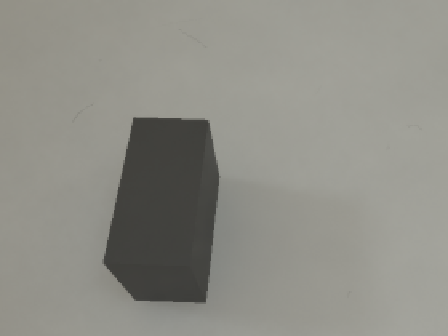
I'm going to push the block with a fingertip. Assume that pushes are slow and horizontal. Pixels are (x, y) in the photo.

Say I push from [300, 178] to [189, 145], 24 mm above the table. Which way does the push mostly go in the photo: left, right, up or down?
left

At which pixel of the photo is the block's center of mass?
[170, 212]

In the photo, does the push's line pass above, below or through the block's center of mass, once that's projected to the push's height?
Above it

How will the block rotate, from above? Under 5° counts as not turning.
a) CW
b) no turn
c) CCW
c
